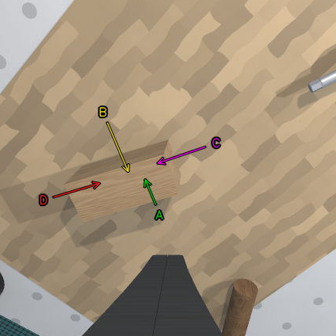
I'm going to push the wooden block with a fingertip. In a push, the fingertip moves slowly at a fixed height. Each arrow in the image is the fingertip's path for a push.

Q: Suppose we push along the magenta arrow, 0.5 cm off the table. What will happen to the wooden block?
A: It slides along with almost no turn.
